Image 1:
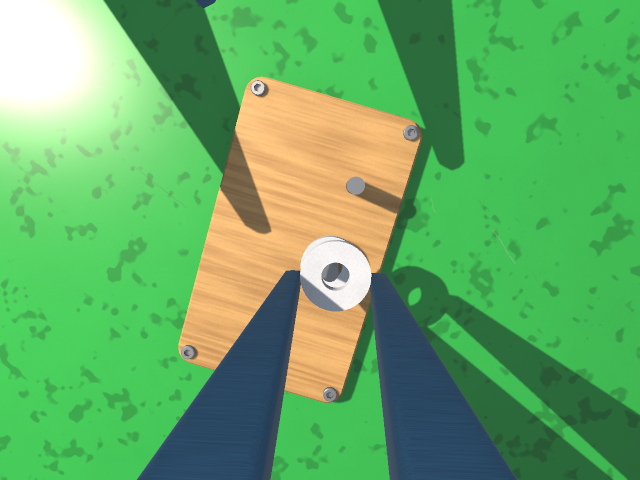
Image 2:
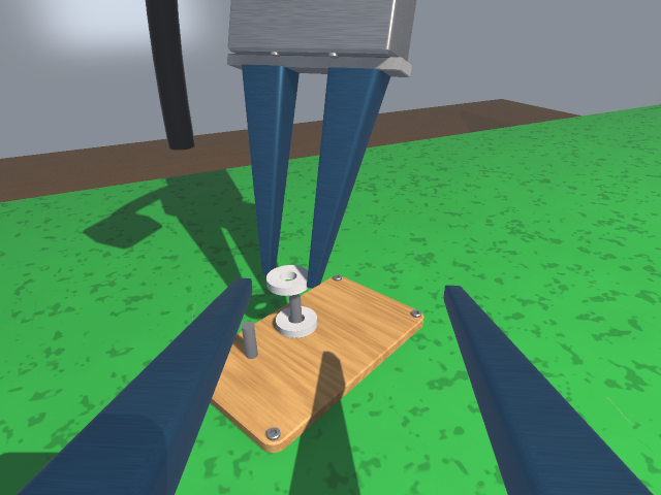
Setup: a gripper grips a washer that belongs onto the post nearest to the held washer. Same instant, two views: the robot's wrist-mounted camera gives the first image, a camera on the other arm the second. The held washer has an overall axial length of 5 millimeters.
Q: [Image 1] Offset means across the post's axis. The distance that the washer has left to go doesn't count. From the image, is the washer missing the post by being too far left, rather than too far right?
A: No
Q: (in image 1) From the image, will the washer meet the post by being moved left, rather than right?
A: Yes
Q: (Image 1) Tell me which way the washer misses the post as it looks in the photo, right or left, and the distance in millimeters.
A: Right, 2 millimeters
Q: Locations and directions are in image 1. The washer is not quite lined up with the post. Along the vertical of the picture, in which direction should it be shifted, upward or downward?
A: Downward
